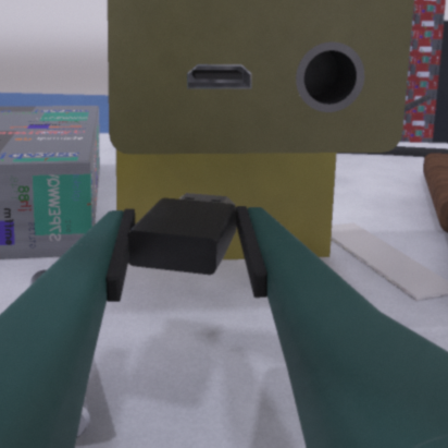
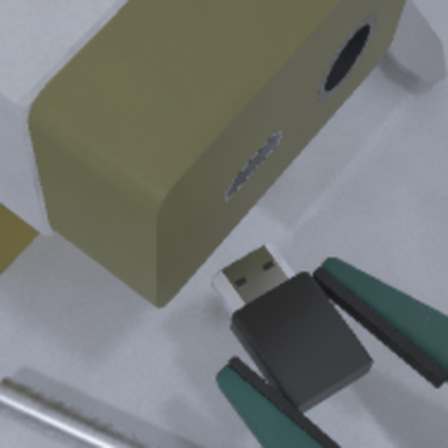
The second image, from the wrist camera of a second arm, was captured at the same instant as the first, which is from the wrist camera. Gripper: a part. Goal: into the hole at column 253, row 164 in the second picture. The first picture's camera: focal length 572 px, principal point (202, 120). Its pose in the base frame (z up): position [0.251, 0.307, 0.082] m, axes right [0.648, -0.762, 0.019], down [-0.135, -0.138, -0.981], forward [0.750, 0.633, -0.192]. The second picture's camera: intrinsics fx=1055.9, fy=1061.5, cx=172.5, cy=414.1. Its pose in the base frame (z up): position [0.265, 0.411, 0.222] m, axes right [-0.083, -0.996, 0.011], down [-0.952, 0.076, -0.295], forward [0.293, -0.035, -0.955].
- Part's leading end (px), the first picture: (206, 203)
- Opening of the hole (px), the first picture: (219, 76)
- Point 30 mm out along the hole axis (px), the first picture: (241, 96)
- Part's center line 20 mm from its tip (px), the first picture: (185, 232)
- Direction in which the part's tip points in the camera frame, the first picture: [0.22, -0.15, 0.96]
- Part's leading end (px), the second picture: (241, 261)
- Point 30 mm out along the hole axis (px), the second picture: (401, 269)
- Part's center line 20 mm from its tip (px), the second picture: (300, 344)
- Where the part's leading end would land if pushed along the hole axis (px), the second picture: (231, 254)
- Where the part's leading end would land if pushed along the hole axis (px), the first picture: (205, 200)

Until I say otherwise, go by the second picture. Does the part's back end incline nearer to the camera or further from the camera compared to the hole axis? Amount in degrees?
10 degrees nearer

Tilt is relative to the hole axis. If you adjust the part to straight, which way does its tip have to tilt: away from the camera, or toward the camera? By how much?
Toward the camera, 10 degrees

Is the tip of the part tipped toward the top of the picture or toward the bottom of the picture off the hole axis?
Up

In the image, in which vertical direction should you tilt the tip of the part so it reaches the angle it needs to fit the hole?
Down

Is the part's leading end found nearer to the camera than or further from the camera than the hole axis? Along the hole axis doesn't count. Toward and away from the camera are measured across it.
Further
